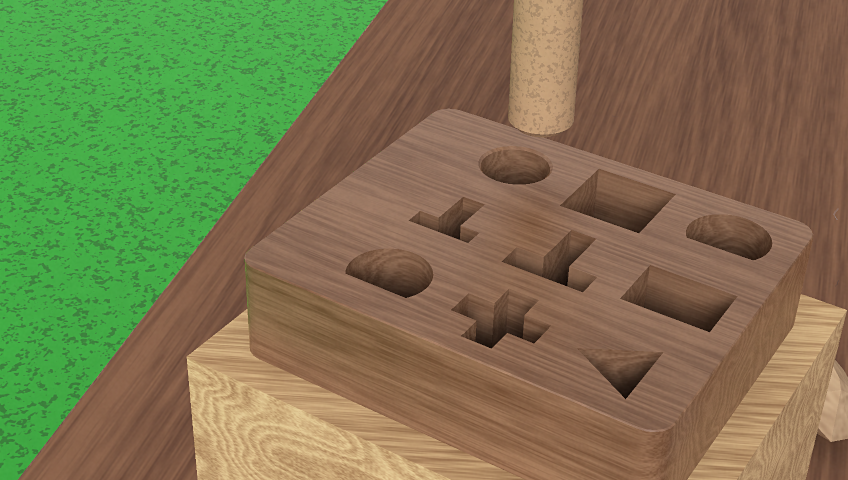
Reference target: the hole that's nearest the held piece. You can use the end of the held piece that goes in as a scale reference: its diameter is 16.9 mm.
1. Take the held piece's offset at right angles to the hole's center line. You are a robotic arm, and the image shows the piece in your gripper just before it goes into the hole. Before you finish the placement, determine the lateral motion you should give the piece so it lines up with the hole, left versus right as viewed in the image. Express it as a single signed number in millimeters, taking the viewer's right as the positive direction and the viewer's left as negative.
-5.6 mm
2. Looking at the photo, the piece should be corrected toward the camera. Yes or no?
Yes
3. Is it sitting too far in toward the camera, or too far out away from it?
Too far out away from it
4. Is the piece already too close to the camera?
No
